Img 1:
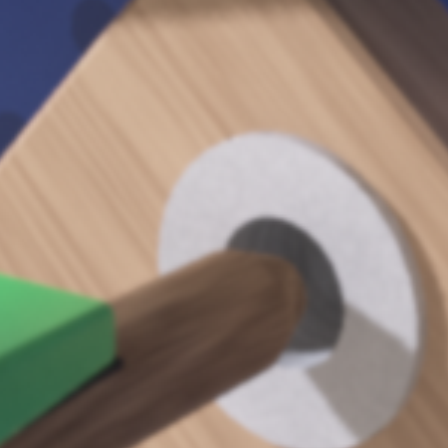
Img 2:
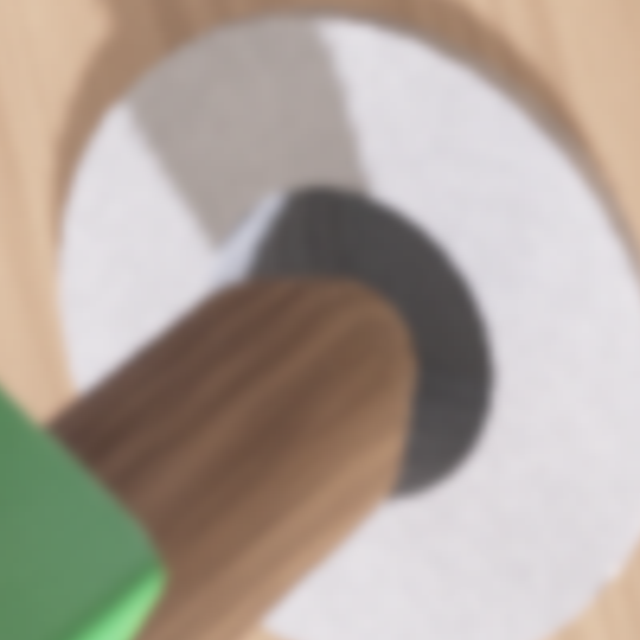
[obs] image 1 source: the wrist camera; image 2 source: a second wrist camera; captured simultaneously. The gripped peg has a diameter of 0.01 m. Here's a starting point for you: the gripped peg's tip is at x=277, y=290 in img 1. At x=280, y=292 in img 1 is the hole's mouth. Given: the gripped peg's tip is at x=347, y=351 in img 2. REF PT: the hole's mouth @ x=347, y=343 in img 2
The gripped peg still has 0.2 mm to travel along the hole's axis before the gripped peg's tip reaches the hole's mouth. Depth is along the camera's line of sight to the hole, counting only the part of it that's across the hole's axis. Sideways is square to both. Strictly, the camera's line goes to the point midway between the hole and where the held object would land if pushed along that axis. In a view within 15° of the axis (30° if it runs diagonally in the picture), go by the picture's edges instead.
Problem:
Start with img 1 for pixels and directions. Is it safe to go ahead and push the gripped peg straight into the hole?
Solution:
Yes. It's lined up and straight, so guide it straight in.
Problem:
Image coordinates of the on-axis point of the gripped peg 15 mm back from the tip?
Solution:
x=169, y=346
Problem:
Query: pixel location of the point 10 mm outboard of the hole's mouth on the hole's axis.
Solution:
x=210, y=328
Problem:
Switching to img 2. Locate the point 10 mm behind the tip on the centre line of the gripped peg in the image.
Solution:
x=236, y=448
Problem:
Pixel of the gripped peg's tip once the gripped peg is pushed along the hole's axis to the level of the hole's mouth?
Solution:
x=348, y=349
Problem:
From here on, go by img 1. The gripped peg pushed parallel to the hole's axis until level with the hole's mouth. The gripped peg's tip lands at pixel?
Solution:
x=278, y=290
